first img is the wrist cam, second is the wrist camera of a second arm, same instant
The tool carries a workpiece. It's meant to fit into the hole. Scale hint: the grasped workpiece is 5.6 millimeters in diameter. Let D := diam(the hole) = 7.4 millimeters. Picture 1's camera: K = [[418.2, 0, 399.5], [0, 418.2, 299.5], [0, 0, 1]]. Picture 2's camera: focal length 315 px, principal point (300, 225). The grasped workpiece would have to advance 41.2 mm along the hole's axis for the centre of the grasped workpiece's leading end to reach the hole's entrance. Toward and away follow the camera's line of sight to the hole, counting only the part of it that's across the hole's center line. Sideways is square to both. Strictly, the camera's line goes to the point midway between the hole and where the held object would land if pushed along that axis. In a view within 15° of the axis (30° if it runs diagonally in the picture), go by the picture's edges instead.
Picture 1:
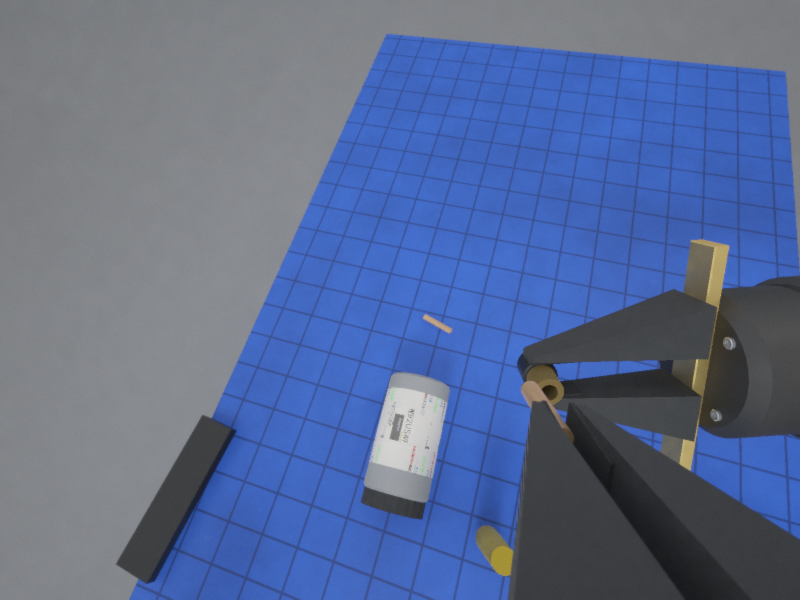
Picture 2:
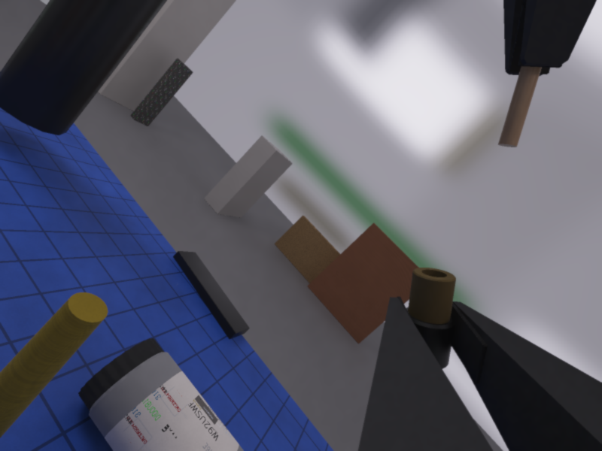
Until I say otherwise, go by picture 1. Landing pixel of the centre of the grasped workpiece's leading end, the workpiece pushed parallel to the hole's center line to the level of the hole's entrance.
(506, 338)

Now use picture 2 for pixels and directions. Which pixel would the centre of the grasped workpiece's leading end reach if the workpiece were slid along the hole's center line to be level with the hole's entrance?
(487, 262)

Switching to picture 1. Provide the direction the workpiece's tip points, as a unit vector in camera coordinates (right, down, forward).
[0.06, -0.17, 0.98]

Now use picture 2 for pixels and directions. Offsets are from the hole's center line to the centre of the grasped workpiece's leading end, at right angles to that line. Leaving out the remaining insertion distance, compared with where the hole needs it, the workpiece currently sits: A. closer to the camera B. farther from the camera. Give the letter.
B

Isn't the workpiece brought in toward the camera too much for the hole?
No

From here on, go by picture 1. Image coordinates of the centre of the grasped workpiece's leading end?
(529, 389)

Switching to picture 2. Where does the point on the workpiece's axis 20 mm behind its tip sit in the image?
(526, 83)

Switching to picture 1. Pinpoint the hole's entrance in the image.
(549, 392)

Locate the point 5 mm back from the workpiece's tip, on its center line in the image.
(534, 395)

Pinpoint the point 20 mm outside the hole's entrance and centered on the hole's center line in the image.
(563, 419)

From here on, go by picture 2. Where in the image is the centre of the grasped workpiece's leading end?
(507, 145)

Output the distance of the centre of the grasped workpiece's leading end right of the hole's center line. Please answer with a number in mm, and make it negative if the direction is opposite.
15.1

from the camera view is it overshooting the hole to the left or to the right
to the right

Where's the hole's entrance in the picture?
(434, 273)

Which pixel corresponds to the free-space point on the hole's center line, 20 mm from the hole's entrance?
(443, 209)
